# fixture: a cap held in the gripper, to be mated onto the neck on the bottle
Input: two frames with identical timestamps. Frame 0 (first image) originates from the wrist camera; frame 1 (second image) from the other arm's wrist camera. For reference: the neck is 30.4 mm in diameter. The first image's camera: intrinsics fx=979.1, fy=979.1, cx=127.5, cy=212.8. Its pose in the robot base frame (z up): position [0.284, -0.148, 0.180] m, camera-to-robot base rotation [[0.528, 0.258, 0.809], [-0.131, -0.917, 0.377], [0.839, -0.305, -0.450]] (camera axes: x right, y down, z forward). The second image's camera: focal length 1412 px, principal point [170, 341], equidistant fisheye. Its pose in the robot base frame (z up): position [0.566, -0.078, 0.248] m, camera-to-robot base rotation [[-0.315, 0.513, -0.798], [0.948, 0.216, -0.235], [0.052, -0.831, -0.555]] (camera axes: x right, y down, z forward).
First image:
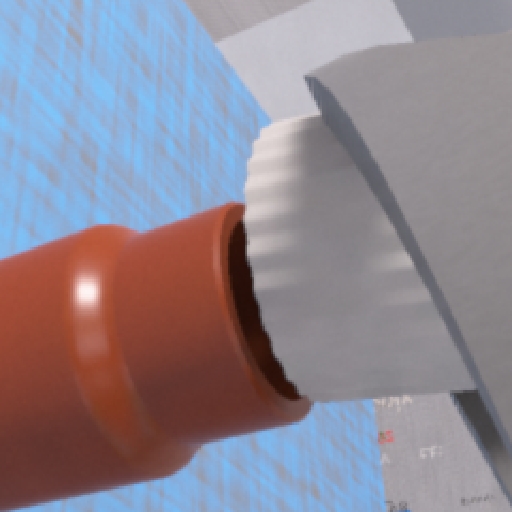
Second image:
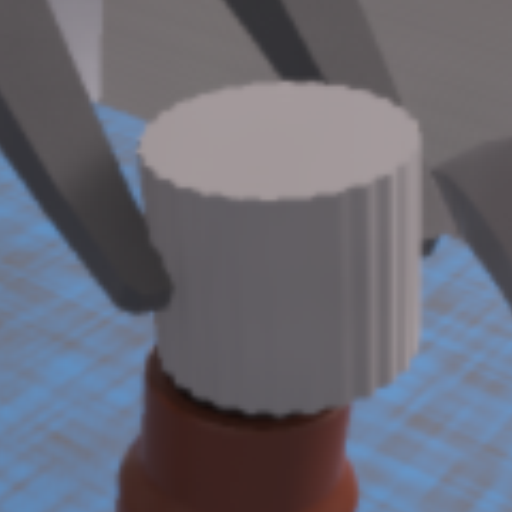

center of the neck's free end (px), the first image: [272, 308]
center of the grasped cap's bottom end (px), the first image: [302, 260]
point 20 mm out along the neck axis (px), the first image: [418, 265]
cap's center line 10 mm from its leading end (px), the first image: [377, 248]
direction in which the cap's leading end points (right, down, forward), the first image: [-0.86, 0.18, 0.48]
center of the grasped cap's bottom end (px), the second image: [288, 338]
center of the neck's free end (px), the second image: [250, 368]
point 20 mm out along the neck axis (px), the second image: [262, 247]
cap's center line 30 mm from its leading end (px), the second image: [279, 144]
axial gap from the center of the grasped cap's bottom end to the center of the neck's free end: 0.006 m
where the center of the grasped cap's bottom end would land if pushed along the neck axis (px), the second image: [284, 371]
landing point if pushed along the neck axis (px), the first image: [262, 272]
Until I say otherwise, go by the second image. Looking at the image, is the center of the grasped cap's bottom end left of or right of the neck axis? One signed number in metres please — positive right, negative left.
0.005
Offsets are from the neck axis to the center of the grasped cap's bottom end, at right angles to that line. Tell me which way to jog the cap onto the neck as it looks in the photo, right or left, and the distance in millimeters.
Left, 5 millimeters
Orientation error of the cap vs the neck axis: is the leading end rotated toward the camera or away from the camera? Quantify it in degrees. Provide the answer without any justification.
0°
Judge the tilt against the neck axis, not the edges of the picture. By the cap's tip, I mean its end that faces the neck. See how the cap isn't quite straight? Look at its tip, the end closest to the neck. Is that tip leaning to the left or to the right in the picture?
Right
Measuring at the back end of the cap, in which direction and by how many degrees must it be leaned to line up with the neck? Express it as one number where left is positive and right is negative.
-8°
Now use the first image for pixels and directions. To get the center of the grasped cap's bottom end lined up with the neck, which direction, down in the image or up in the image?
down
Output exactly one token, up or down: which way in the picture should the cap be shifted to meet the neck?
down
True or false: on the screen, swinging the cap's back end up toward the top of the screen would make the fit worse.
False
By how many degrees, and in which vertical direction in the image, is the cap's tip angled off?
8° up
